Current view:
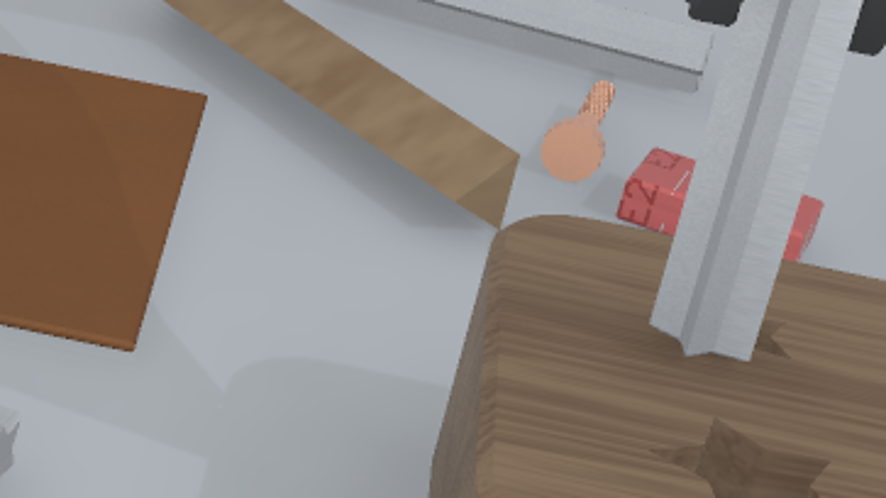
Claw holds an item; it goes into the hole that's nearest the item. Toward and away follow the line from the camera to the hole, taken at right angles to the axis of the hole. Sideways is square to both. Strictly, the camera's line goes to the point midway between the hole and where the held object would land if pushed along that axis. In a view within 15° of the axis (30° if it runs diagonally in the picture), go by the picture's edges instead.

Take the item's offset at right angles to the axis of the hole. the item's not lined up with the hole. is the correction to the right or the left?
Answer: to the right
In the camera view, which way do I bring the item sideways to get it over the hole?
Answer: To the right
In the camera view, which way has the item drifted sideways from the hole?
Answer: To the left
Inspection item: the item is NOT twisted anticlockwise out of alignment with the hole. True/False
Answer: True
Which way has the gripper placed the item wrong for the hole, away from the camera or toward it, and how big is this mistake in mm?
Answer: Toward the camera, 6.5 mm.
